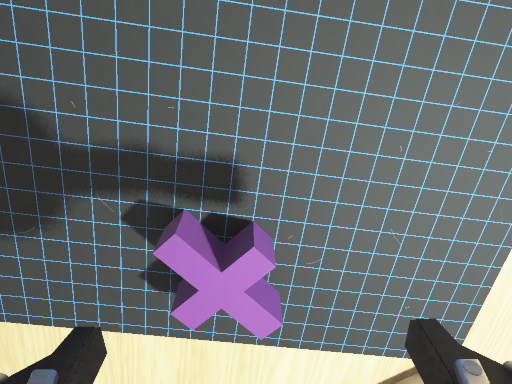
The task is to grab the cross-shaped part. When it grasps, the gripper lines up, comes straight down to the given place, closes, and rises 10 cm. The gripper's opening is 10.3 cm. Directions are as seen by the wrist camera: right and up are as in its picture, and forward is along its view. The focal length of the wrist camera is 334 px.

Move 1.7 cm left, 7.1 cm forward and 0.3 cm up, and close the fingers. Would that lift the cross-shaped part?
Yes

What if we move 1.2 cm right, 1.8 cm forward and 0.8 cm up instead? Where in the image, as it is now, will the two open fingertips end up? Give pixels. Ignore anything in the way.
[154, 300] and [415, 294]

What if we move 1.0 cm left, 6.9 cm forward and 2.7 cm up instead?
[143, 234] and [331, 230]
